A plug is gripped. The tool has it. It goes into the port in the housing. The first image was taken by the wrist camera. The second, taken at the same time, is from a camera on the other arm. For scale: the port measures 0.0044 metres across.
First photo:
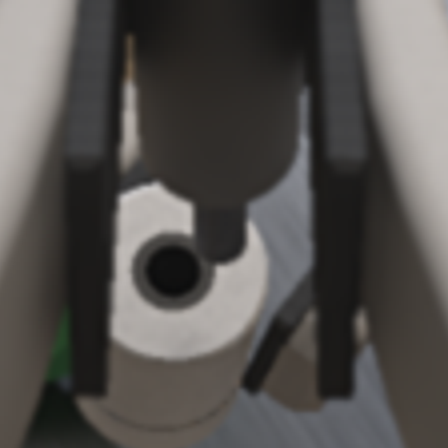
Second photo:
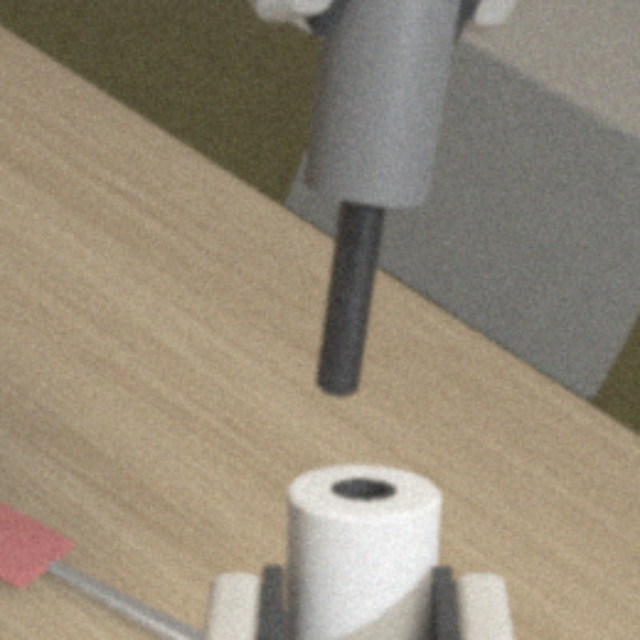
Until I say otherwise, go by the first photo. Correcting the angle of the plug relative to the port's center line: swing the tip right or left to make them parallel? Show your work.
Tip at (220, 243)
30 mm back along its center line: (217, 49)
If it were straight, that would be at (254, 89)
The difference has a component of 43.3 px left
At about 16.31 px/mm, that's 43.3 / 16.31 = 2.7 mm
Its tail end leans asin(2.7 / 30) = 5° that way, so its tip points right
Answer: Left

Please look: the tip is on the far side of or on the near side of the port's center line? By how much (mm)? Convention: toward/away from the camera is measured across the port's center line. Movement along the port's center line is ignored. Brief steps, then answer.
The first photo: tip at (220, 243), port at (173, 271)
The second photo: tip at (336, 392), port at (364, 489)
Let g be the gap along the axis, d the offset away from the first photo's camera, and s the offset to the right in the first photo
s ≈ 3.0 mm
In the first photo it looks 2.6 mm out along the axis: 0.31 g + 0.95 d - 0.02 s = 2.6
In the second photo it looks 8.7 mm out along the axis: 0.94 g - 0.31 d - 0.15 s = 8.7
Solving: g = 9.6 mm, d = -0.3 mm
Answer: Near side, 0.3 mm

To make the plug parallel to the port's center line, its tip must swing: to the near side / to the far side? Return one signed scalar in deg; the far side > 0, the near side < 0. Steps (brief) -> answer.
Tip at (220, 243)
30 mm back along its center line: (217, 49)
If it were straight, that would be at (254, 89)
The difference has a component of 33.9 px to the far side
At about 14.92 px/mm, that's 33.9 / 14.92 = 2.3 mm
Its tail end leans asin(2.3 / 30) = 4° that way, so its tip points to the near side
Answer: 4

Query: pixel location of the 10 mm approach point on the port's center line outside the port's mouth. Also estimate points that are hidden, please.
(180, 229)

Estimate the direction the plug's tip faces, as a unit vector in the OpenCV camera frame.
[0.01, 0.46, 0.89]

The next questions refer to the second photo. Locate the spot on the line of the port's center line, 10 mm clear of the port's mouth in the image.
(367, 386)

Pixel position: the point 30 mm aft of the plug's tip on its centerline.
(387, 40)

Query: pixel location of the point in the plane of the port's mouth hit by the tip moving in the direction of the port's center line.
(333, 492)

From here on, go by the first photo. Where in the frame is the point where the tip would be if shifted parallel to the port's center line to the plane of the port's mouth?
(211, 283)

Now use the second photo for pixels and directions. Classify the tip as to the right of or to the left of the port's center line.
Left
